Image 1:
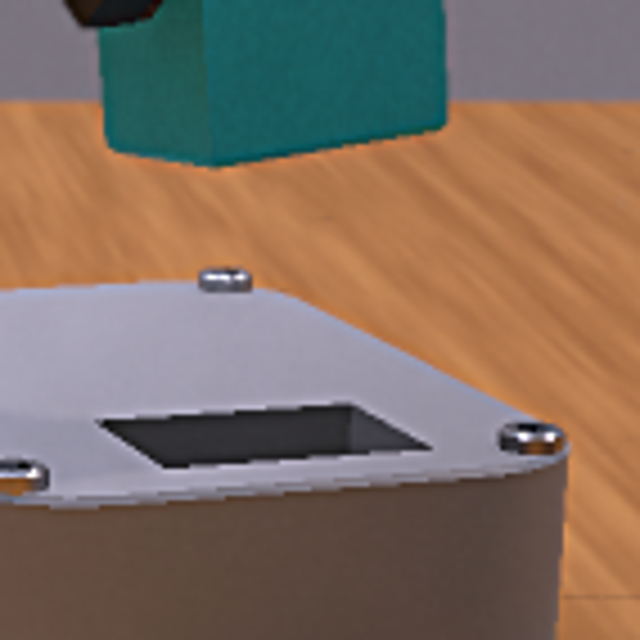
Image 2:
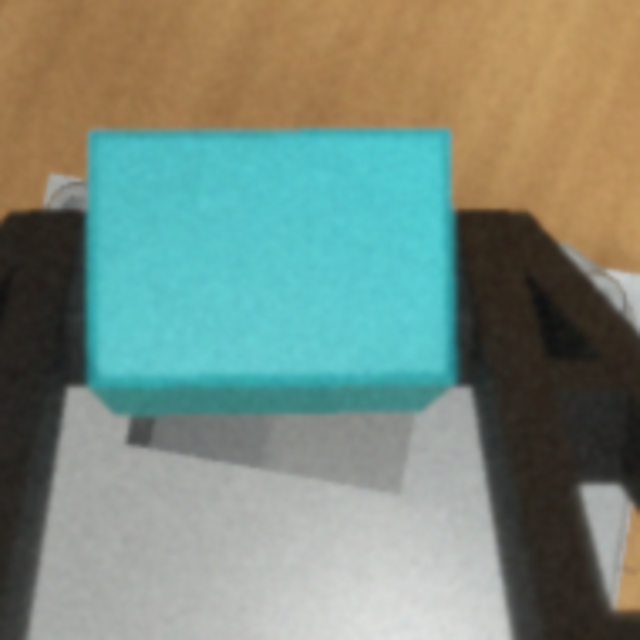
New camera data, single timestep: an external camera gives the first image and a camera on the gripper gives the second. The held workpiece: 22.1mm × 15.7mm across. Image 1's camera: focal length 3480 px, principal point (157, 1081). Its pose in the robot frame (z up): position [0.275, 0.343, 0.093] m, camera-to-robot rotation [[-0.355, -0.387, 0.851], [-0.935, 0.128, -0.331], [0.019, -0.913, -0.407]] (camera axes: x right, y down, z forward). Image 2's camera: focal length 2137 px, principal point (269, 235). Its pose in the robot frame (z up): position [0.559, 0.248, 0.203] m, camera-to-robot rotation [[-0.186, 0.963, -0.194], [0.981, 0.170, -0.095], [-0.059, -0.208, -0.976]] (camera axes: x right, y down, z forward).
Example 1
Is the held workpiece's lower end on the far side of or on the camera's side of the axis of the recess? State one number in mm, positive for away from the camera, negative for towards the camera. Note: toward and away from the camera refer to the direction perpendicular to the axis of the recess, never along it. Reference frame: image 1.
-1.1

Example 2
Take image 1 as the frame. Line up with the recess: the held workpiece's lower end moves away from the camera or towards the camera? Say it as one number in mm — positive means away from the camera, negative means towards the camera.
1.1

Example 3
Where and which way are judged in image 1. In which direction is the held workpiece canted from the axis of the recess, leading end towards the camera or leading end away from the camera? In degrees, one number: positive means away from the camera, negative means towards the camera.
-1

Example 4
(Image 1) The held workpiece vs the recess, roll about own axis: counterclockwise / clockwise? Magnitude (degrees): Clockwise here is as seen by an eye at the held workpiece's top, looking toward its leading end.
Counterclockwise, 11°

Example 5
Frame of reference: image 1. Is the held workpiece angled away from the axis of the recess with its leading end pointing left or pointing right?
Right

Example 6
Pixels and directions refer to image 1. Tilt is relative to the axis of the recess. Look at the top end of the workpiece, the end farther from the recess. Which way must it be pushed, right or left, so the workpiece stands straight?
Right
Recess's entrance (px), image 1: (262, 434)
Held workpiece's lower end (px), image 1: (277, 142)
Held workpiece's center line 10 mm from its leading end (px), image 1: (269, 10)
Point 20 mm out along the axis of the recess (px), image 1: (270, 186)
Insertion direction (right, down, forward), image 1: [-0.02, 0.91, 0.41]
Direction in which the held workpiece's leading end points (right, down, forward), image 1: [0.07, 0.92, 0.39]
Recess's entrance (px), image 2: (280, 370)
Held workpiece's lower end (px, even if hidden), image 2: (266, 307)
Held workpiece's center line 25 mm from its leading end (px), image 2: (270, 261)
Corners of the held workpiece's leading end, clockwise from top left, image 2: (123, 211), (407, 209), (411, 404), (124, 407)
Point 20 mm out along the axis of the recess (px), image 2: (266, 331)
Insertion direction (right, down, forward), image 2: [0.06, 0.21, 0.98]
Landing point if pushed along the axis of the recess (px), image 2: (283, 356)
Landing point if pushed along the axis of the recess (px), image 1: (267, 438)

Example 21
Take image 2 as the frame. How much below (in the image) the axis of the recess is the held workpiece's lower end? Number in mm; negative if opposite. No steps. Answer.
-1.2

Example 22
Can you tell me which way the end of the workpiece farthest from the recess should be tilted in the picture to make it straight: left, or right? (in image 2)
Left

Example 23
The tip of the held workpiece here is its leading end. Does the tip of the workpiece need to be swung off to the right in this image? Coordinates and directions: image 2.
Yes.
